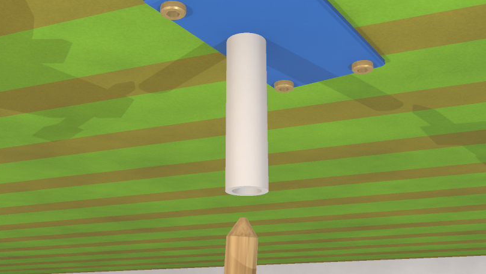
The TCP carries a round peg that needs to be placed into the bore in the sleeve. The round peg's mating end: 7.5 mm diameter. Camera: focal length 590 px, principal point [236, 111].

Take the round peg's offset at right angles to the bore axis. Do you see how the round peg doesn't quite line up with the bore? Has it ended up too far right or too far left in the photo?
It's ended up too far left.

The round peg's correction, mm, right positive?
0.9 mm

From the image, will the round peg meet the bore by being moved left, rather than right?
No

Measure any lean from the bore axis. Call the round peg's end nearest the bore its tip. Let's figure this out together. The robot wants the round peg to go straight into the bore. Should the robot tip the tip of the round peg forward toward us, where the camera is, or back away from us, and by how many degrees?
Back away from us, 7 degrees.

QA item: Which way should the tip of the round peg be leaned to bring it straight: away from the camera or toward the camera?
The tip should be leaned 7° away from the camera.

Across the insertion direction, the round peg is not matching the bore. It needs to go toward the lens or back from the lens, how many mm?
Back from the lens, 11.8 mm.

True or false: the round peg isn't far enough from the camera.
True

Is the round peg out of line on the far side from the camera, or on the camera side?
On the camera side, 11.8 mm.

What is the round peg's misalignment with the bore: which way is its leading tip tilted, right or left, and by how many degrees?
Right, 4 degrees

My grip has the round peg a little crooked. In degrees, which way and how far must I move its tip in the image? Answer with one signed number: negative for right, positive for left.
4°
